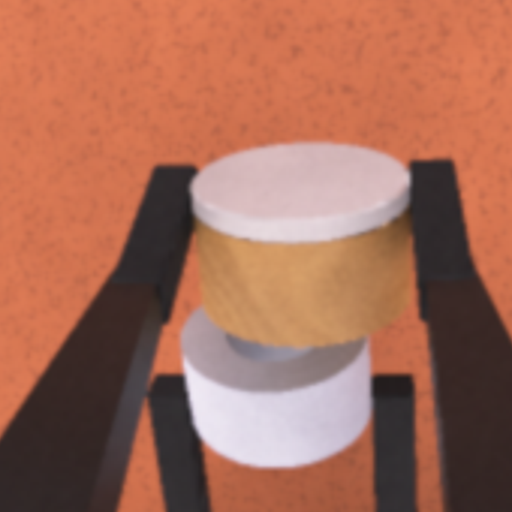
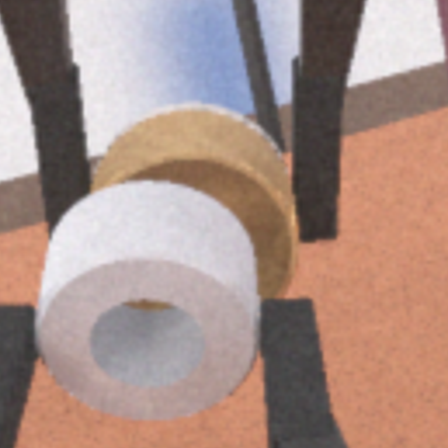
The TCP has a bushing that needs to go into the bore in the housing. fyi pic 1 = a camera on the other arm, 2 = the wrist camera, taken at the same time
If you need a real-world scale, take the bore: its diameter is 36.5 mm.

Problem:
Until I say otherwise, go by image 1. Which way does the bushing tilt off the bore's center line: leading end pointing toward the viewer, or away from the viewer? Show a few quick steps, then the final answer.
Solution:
Leading end at (273, 332)
10 mm back along its center line: (278, 372)
If it were straight, that would be at (277, 375)
The difference has a component of 3.2 px away from the viewer
At about 2.68 px/mm, that's 3.2 / 2.68 = 1.2 mm
Its rear end leans asin(1.2 / 10) = 7° that way, so its leading end points toward the viewer
Answer: Toward
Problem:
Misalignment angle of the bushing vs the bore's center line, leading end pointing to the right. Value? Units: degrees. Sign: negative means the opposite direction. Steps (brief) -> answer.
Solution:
Leading end at (273, 332)
10 mm back along its center line: (278, 372)
If it were straight, that would be at (277, 375)
The difference has a component of 1.1 px to the right
At about 5.1 px/mm, that's 1.1 / 5.1 = 0.2 mm
Its rear end leans asin(0.2 / 10) = 1° that way, so its leading end points to the left
Answer: -1
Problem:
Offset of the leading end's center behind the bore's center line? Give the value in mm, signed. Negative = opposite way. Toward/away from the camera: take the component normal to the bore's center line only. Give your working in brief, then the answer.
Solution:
Image 1: leading end at (273, 332), bore at (306, 295)
Image 2: leading end at (150, 269), bore at (190, 252)
Let g be the gap along the axis, d the offset away from image 1's camera, and s the offset to the right in image 1
s ≈ -6.7 mm
In image 1 it looks 6.9 mm out along the axis: 0.89 g - 0.46 d - 0.01 s = 6.9
In image 2 it looks 3.2 mm out along the axis: 0.48 g + 0.88 d + 0.03 s = 3.2
Solving: g = 7.5 mm, d = -0.3 mm
Answer: -0.3
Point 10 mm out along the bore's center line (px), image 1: (309, 340)
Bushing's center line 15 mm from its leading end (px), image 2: (147, 324)
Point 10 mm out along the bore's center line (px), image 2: (189, 280)
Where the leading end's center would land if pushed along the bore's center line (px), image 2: (152, 248)
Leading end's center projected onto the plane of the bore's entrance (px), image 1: (271, 297)
